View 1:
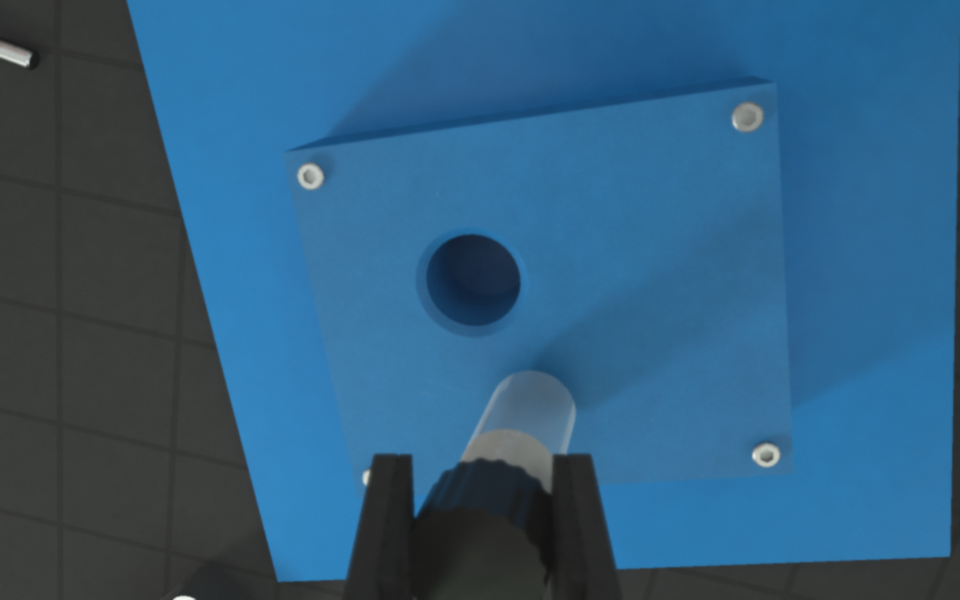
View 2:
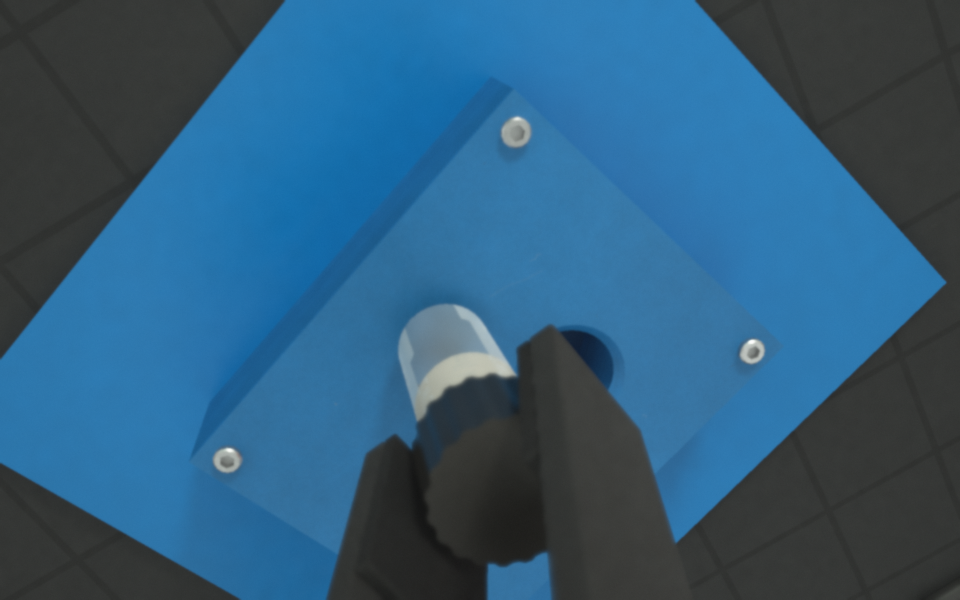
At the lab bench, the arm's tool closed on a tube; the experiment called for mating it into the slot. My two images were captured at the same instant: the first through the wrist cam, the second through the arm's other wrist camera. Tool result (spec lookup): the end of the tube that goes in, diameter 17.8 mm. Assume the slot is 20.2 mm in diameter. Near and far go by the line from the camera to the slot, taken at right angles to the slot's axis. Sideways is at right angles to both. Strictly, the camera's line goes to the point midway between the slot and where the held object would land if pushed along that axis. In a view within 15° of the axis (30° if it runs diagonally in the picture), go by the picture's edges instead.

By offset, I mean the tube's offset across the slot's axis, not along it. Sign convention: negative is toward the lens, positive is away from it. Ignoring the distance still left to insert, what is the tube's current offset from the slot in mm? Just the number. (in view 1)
19.8

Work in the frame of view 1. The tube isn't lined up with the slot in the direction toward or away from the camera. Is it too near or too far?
Too far

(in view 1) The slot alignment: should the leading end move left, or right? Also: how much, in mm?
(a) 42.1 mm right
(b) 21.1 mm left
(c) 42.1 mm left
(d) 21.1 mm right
b

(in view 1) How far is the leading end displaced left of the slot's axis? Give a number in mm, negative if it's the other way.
-21.1

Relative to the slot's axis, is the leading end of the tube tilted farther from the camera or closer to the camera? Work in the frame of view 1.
Closer

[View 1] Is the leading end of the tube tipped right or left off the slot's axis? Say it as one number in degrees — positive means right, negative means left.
3.6

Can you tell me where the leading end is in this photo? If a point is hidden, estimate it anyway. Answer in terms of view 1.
(533, 407)

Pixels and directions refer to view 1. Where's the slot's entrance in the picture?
(471, 283)

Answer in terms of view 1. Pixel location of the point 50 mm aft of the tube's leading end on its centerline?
(482, 545)

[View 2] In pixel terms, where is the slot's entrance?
(569, 378)

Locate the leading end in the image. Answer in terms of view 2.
(443, 346)

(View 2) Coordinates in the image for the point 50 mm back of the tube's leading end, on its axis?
(498, 468)

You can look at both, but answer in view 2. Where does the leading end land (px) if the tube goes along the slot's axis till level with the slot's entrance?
(441, 337)

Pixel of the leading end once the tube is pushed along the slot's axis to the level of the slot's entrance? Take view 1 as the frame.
(535, 398)
